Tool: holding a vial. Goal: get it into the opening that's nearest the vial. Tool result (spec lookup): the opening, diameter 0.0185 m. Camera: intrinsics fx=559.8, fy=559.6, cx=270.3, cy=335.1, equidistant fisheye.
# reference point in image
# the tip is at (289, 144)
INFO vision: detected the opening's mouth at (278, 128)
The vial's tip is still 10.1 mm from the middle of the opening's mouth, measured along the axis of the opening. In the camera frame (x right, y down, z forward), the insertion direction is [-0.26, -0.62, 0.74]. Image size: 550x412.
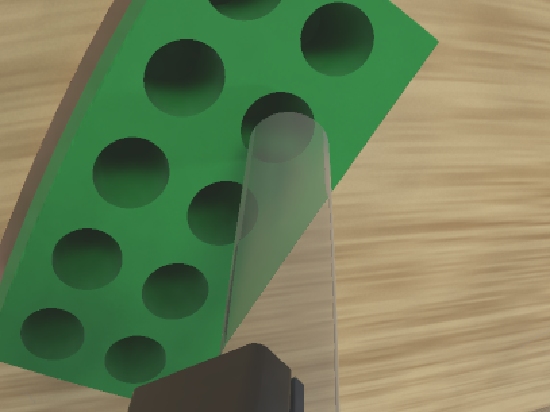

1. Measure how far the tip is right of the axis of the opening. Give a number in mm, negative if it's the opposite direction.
0
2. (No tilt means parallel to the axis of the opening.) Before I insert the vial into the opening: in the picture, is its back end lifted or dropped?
Dropped
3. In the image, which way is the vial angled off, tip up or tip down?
Tip up
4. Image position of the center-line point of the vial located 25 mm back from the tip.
(285, 212)
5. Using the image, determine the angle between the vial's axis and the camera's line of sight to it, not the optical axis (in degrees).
32.0
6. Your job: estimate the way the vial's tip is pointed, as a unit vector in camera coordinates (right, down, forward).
[0.05, -0.78, 0.62]
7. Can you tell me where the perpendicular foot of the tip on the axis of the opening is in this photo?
(290, 141)
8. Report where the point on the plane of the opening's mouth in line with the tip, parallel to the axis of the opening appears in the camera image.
(277, 130)
